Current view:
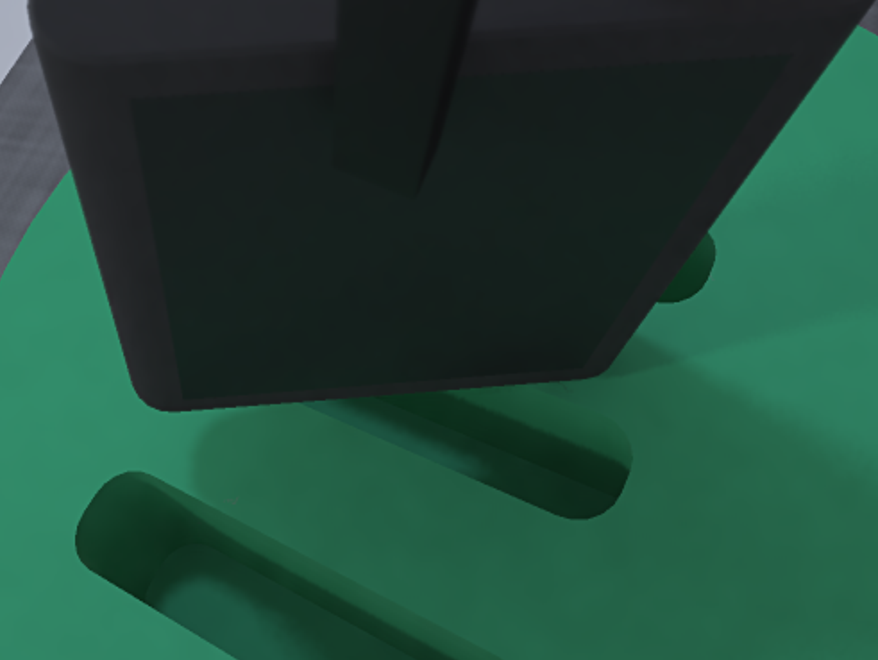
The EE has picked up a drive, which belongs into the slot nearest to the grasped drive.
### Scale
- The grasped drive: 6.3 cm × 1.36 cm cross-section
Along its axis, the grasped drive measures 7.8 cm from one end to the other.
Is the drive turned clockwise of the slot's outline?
No.
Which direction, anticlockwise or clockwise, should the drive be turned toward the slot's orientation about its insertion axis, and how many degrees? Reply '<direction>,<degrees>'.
clockwise,35
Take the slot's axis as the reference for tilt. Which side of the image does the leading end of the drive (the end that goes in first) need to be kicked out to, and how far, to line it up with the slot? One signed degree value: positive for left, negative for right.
-13°
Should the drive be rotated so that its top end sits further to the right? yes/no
no
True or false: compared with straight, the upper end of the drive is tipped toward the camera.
True
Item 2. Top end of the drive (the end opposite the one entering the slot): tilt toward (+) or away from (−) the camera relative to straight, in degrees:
16°
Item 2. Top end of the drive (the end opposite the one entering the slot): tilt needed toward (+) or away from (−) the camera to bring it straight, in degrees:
-16°
